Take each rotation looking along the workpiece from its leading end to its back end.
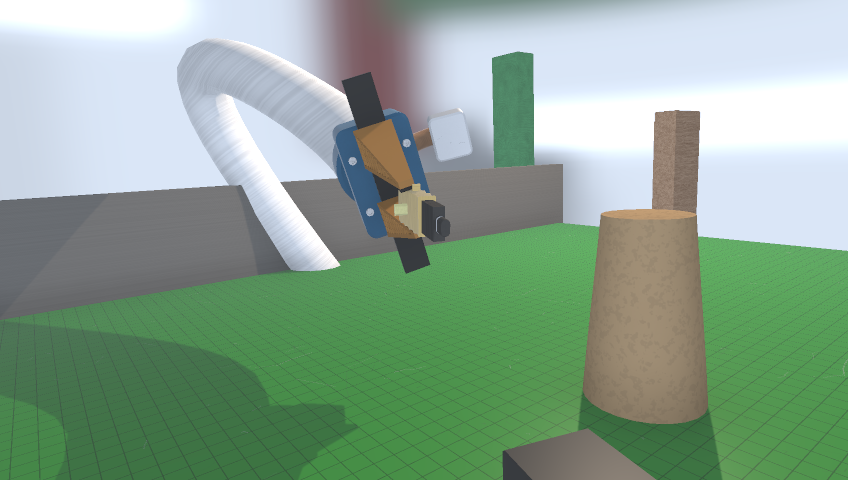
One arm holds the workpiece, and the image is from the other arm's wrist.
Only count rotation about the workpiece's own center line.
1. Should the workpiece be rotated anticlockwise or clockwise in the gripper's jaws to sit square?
anticlockwise
